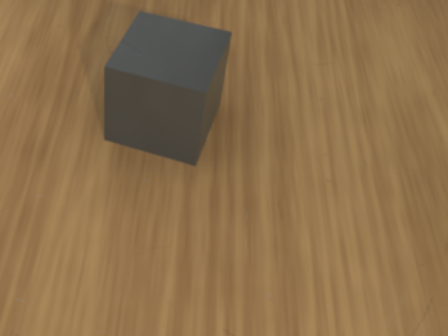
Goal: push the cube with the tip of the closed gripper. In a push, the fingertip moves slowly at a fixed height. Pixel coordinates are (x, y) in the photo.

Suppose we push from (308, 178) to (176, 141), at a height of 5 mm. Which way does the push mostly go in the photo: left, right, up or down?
left

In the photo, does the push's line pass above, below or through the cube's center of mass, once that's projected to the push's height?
Below it

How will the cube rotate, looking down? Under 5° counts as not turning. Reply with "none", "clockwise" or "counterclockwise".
clockwise
